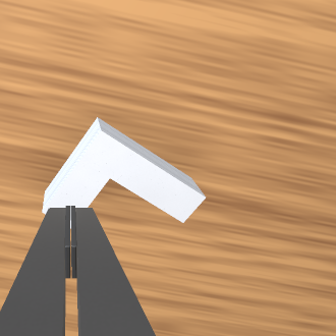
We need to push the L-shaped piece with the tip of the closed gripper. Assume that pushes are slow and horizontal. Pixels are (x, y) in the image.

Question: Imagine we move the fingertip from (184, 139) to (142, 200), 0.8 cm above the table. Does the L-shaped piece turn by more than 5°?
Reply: Yes
